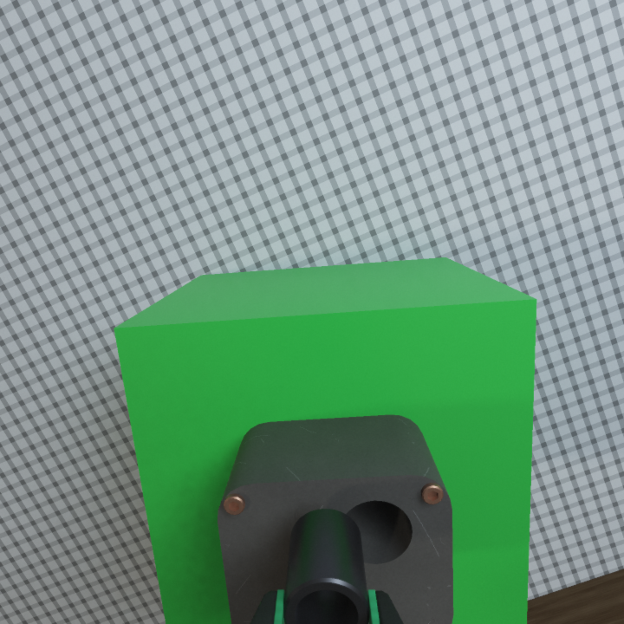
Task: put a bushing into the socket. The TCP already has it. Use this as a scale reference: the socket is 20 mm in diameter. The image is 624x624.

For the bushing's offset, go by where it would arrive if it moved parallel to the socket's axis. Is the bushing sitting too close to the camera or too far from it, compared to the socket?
Too close

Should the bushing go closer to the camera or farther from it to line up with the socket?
Farther

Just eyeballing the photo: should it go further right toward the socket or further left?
It should go further right.

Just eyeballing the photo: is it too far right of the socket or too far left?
It's too far left.
